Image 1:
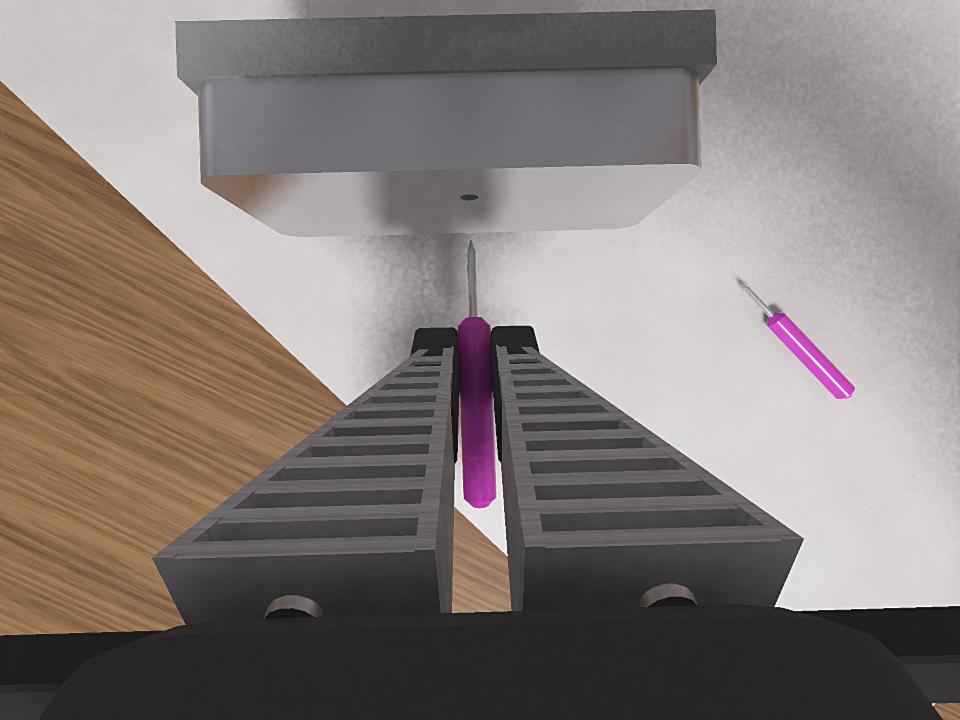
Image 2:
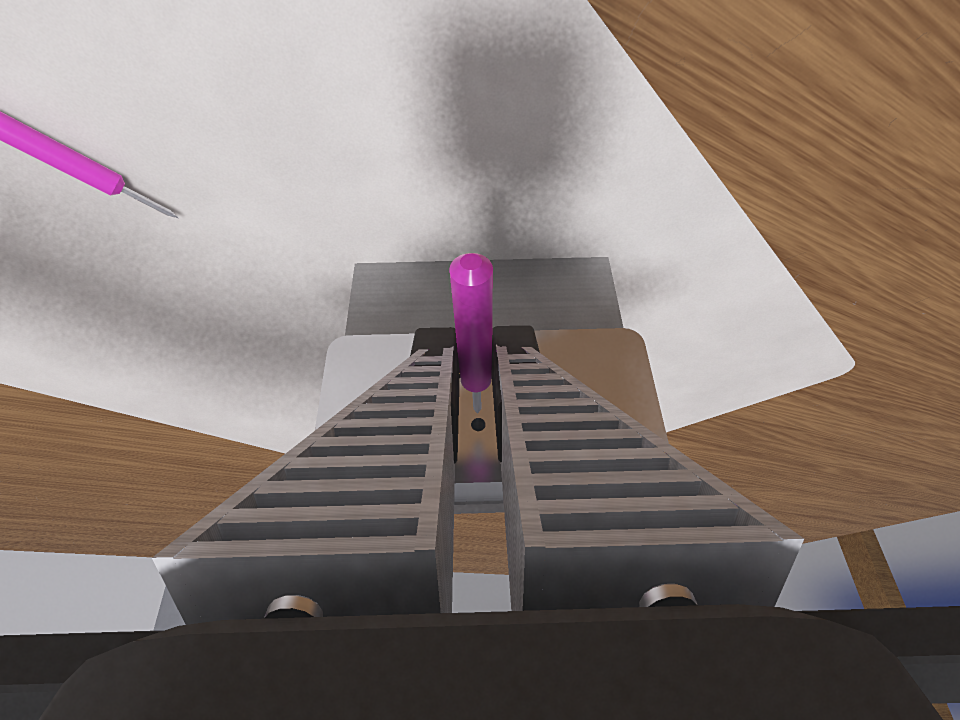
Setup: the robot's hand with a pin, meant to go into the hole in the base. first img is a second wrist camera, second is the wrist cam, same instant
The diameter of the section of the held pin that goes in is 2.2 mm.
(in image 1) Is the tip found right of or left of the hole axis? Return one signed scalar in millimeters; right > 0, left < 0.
0

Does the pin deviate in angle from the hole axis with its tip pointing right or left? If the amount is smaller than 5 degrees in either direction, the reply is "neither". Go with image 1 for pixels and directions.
neither

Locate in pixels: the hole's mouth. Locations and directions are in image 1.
(469, 197)

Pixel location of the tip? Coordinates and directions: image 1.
(470, 240)

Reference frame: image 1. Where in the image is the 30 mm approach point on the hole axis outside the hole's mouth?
(472, 330)

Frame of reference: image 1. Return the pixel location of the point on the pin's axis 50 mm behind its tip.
(478, 462)

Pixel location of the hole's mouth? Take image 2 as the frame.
(478, 424)

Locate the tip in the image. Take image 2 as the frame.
(477, 413)

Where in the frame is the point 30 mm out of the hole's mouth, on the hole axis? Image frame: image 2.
(476, 373)

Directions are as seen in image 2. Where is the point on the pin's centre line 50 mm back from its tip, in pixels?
(472, 297)

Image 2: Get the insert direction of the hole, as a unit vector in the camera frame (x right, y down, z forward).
[0.01, 0.52, 0.85]

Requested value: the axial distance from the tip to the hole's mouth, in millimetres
10 mm

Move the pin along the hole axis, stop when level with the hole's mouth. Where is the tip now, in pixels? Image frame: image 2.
(478, 427)

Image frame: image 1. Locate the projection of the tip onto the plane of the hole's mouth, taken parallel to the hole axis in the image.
(469, 196)

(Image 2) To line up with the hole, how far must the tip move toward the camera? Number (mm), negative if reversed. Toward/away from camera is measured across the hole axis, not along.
-1

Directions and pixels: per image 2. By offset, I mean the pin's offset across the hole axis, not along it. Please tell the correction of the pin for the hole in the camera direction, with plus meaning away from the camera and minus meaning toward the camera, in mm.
+1 mm
